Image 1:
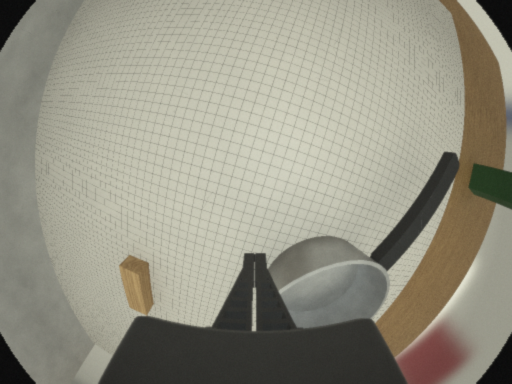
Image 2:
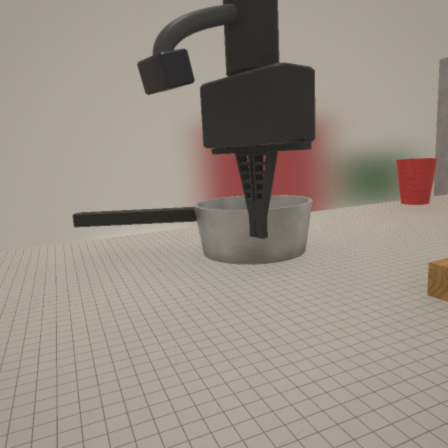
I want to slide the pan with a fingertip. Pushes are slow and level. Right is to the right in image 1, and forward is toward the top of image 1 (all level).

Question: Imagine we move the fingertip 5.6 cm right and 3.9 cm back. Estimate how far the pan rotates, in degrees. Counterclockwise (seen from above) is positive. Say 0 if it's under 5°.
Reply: 0

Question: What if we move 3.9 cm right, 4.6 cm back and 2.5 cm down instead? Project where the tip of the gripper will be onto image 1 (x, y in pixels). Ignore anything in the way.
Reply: (292, 277)

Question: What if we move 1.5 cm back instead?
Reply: (254, 270)
